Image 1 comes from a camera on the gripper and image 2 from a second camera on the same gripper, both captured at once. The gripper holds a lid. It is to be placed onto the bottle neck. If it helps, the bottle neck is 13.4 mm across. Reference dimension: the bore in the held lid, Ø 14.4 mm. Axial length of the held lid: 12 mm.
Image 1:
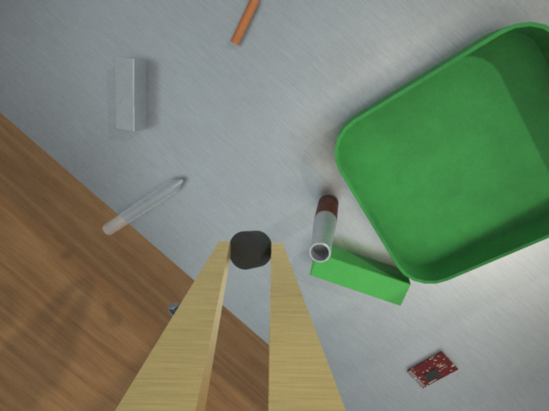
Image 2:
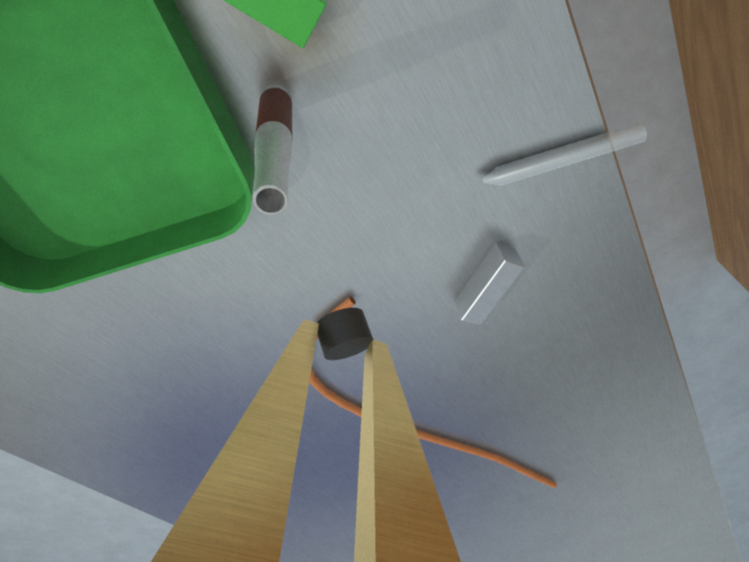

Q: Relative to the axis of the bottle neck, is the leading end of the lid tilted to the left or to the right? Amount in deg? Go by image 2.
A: 14.1 degrees left
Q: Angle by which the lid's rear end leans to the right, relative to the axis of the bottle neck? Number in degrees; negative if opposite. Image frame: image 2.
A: 14.1
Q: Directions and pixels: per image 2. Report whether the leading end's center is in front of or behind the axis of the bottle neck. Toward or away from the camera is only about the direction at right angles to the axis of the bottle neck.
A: behind
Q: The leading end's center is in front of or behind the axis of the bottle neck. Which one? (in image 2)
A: behind
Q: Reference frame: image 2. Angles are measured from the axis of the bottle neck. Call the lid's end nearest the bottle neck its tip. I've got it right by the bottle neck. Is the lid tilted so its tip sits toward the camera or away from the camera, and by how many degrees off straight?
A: Tip toward the camera, 22.6°
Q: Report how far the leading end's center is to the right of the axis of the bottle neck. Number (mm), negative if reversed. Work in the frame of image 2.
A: 23.9
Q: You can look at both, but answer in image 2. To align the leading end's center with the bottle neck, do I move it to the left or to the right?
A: left
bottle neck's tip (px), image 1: (319, 252)
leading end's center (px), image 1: (257, 248)
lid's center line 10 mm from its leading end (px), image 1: (246, 250)
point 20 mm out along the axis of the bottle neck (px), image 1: (317, 268)
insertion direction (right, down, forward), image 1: [0.18, -0.31, 0.93]
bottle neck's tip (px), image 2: (270, 200)
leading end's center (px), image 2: (339, 319)
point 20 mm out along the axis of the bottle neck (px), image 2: (268, 230)
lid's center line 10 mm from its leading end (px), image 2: (347, 344)
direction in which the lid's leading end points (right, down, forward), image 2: [-0.33, -0.85, 0.40]
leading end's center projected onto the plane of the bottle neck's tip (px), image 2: (332, 251)
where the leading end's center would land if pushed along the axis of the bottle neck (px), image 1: (272, 220)
